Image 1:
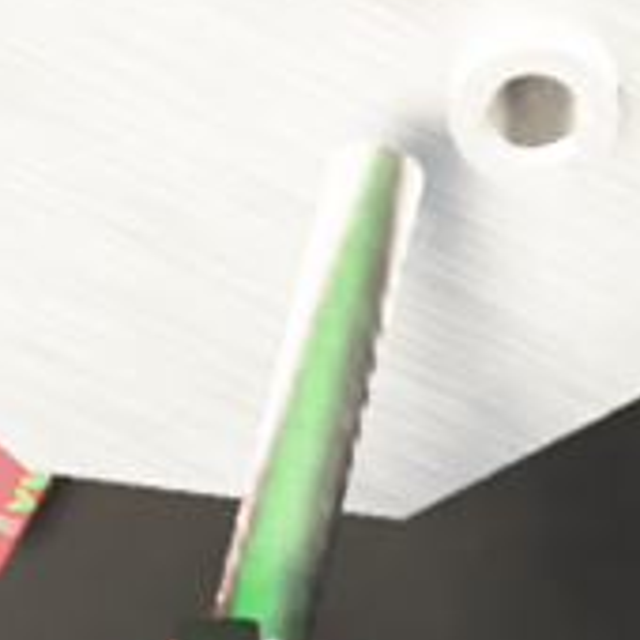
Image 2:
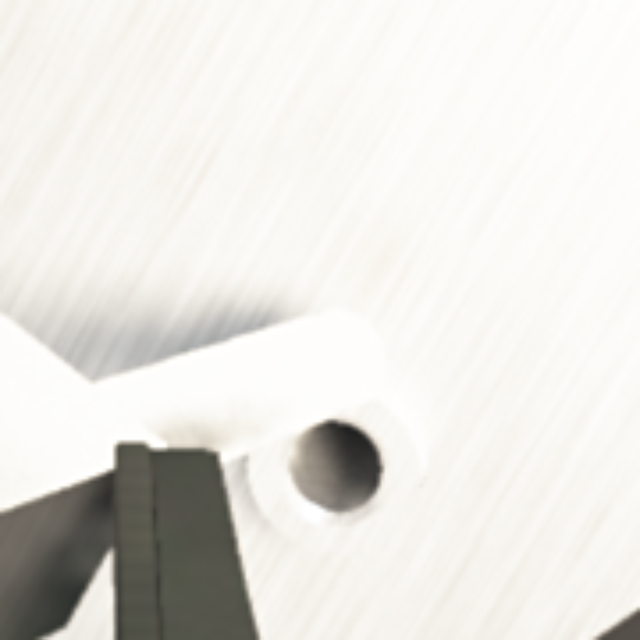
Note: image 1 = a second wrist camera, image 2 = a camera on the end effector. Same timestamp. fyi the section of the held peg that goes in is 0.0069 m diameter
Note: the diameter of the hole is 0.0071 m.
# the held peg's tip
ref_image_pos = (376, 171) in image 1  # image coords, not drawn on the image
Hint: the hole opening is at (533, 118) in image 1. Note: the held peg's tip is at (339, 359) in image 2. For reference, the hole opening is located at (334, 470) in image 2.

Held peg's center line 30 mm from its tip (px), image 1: (289, 518)
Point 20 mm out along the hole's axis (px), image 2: (296, 572)
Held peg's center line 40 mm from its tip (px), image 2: (57, 461)
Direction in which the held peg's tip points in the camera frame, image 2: [0.47, 0.04, 0.88]
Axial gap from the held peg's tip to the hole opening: 9.3 mm
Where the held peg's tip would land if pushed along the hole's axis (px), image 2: (355, 322)
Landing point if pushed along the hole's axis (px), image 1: (386, 96)
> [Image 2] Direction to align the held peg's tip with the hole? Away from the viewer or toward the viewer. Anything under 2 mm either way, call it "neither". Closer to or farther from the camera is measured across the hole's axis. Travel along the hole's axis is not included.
Away
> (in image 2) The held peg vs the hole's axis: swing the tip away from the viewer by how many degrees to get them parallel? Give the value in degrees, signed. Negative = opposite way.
-1
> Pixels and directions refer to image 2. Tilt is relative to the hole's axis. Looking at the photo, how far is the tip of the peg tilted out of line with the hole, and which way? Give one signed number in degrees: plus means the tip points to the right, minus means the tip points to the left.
18°
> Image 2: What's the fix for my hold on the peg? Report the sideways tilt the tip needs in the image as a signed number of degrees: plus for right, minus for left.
-18°
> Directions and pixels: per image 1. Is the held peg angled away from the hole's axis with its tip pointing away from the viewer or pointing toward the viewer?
Toward
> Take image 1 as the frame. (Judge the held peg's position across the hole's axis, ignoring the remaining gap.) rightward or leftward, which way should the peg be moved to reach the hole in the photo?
rightward
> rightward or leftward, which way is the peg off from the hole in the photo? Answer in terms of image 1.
leftward
